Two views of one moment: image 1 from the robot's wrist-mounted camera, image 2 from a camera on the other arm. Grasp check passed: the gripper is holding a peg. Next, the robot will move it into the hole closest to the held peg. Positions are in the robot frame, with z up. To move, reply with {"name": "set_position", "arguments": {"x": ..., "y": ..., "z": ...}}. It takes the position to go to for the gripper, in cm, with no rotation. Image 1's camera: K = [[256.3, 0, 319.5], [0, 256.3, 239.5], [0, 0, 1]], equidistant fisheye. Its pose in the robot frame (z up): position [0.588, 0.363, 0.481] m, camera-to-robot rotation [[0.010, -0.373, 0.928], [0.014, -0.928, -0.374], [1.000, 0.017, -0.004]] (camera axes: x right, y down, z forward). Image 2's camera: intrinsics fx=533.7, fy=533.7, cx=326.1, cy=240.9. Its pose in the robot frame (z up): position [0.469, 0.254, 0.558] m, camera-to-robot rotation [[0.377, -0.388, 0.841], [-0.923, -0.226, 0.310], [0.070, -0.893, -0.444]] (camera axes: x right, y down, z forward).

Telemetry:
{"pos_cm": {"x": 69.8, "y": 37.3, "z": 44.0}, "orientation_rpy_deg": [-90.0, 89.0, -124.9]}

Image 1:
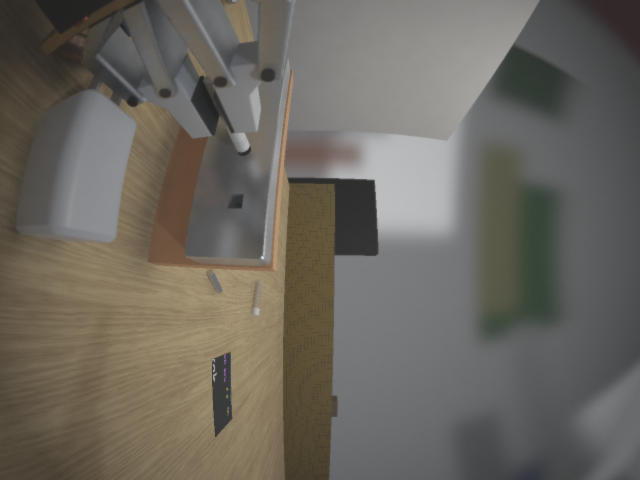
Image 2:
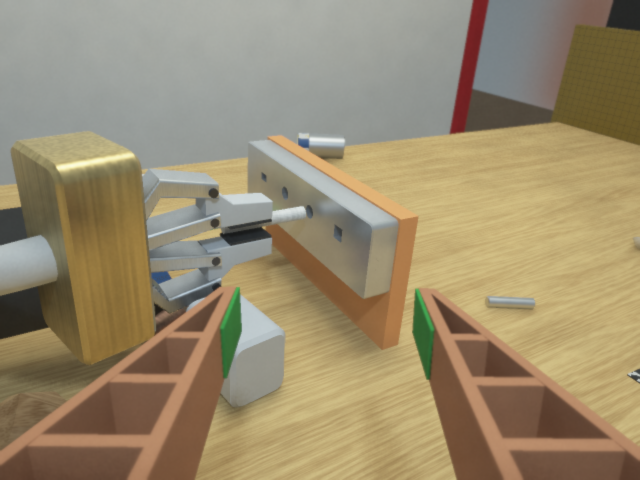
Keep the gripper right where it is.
{"name": "set_position", "arguments": {"x": 69.8, "y": 37.3, "z": 44.0}}
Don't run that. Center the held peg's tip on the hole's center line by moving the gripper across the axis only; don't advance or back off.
{"name": "set_position", "arguments": {"x": 69.9, "y": 37.4, "z": 43.9}}
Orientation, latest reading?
[-90.0, 89.0, -124.9]
